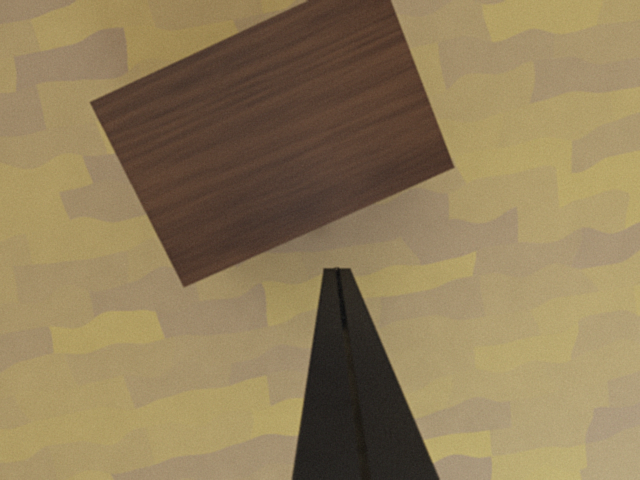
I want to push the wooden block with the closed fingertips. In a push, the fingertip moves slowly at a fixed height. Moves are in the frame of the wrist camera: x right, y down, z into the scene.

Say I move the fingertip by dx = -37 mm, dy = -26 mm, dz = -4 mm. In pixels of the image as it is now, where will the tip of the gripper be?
[246, 210]

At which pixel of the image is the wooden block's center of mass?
[282, 147]

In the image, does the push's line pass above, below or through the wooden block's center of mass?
Below it

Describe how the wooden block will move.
It slides, and turns clockwise by about 20° (seen from above).
